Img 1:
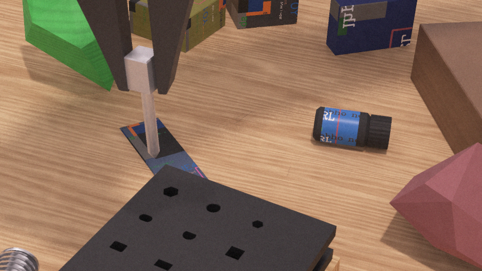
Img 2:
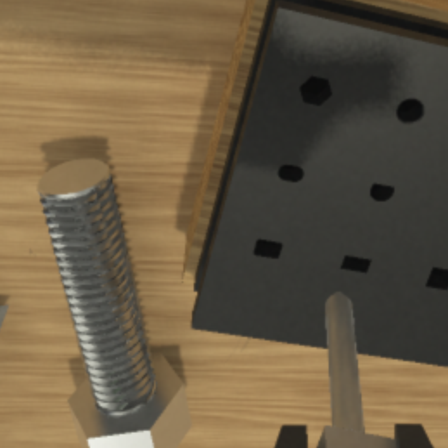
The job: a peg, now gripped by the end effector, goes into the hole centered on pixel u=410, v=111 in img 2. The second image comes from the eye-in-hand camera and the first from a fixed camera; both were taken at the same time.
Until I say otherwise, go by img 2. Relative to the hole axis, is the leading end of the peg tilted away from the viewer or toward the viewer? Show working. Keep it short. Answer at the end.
If it were straight, the peg would be seen about 41° from end-on
It's seen about 40° from end-on
Its back end leans 41 - 40 = 1° toward the viewer, so its leading end points away from the viewer
Answer: away
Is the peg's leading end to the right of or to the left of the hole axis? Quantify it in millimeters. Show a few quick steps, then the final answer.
Leading end at (337, 294), hole at (410, 111)
Gap along the axis ≈ 38.1 mm
Pushed straight in, it lands at (315, 186)
Its miss has a component of 113.5 px to the left
Scale that way ≈ 4.3 px/mm
Offset = 113.5 / 4.3 = 26.4 mm
Answer: left, 26.4 mm
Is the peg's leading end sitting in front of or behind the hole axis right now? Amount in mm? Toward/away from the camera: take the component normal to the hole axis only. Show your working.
Img 2: leading end at (337, 294), hole at (410, 111)
Img 1: leading end at (154, 156), hole at (213, 207)
Let g be the gap along the axis, d the offset away from img 2's camera, and s the offset to the right in img 2
s ≈ -26.4 mm
In img 2 it looks 24.5 mm out along the axis: 0.49 g + 0.86 d + 0.14 s = 24.5
In img 1 it looks 20.5 mm out along the axis: 0.76 g - 0.64 d + 0.06 s = 20.5
Solving: g = 38.3 mm, d = 11.0 mm
Answer: behind, 11.0 mm
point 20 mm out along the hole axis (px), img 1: (214, 173)
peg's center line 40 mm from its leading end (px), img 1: (144, 74)
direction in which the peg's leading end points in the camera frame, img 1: [0.04, 0.82, 0.57]
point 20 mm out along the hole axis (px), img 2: (432, 154)
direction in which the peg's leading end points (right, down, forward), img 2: [-0.01, -0.37, 0.93]
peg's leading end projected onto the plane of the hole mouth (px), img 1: (155, 225)
